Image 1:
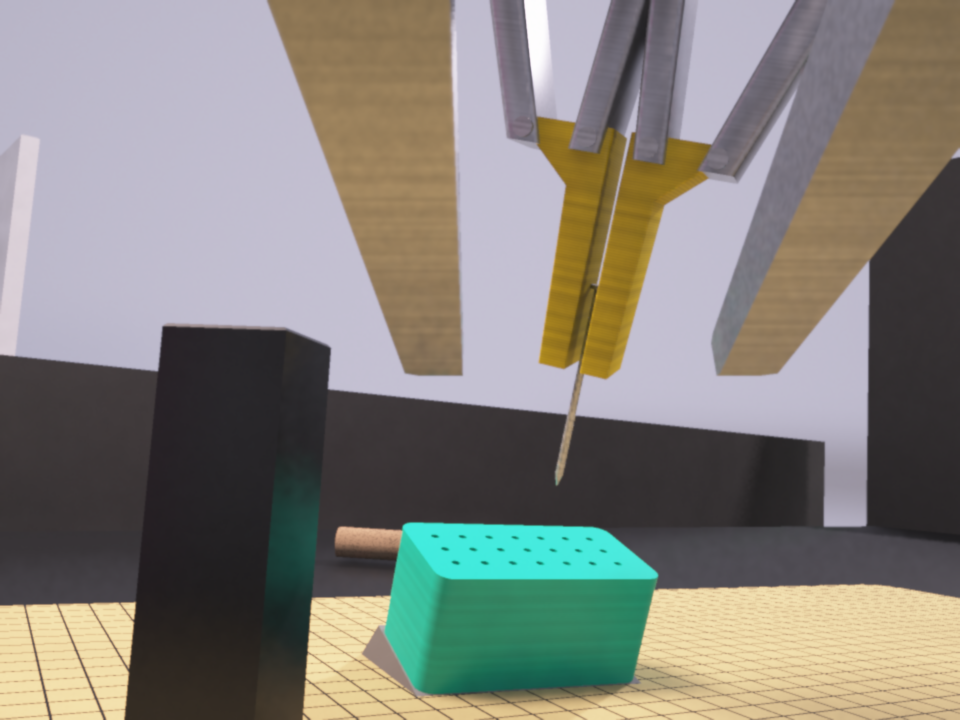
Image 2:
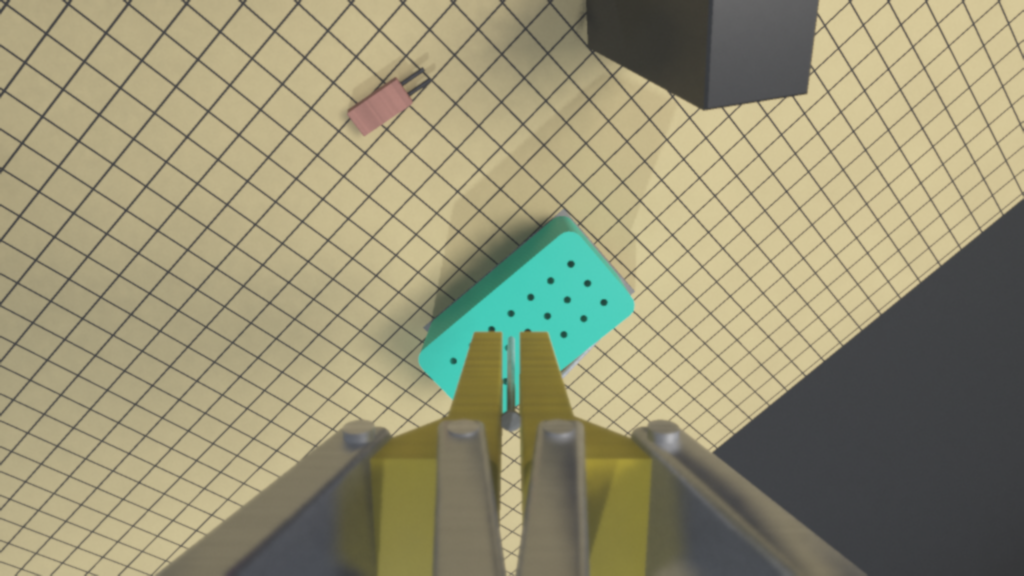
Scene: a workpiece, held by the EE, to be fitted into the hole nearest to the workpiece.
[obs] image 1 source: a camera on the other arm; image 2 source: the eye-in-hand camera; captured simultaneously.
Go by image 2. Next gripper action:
It's lined up and straight, so guide it straight in.
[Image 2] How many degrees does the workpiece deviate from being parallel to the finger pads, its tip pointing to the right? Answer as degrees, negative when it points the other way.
0
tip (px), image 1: (556, 485)
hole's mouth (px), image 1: (540, 563)
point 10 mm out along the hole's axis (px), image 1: (548, 526)
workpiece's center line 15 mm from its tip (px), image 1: (568, 428)
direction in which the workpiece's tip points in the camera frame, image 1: [-0.18, 0.97, 0.18]
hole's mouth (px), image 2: (510, 313)
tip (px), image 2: (510, 336)
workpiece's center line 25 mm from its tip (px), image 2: (510, 371)
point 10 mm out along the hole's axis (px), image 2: (510, 323)
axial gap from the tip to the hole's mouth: 21 mm
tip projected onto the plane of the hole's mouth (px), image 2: (510, 312)
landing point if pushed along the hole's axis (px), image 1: (540, 563)
